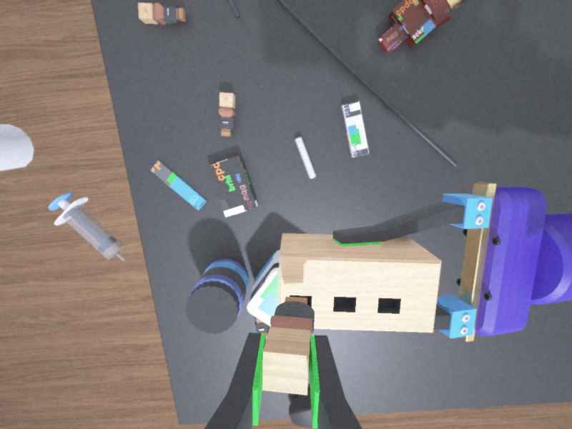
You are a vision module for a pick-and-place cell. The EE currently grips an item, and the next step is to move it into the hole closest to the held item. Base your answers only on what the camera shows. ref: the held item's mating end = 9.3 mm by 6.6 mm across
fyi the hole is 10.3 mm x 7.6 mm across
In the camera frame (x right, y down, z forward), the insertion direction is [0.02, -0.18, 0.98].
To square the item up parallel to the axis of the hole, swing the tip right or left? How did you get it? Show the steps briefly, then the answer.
Tip at [296, 303]
30 mm back along its center line: [289, 346]
If it were straight, that would be at [297, 346]
The difference has a component of 7.6 px left
At about 2.94 px/mm, that's 7.6 / 2.94 = 2.6 mm
Its back end leans asin(2.6 / 30) = 5° that way, so its tip points right
Answer: Left
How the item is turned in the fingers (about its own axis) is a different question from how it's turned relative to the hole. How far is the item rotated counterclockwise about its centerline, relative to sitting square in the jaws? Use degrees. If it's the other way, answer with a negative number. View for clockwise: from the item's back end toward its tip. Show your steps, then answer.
Across its tip, its midline runs from [286, 303] to [306, 304]
Square in the fingers, that would run from [286, 303] to [306, 304]
So it's rolled about 0°
Answer: 0
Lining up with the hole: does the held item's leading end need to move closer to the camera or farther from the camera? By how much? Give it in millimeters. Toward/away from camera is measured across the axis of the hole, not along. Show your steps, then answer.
Tip at [296, 303], hole at [300, 303]
Gap along the axis ≈ 7.9 mm
Pushed straight in, it lands at [296, 295]
Its miss has a component of 7.6 px closer to the camera
Scale that way ≈ 2.01 px/mm
Offset = 7.6 / 2.01 = 3.8 mm
Answer: 3.8 mm farther
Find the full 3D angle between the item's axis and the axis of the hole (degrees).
5
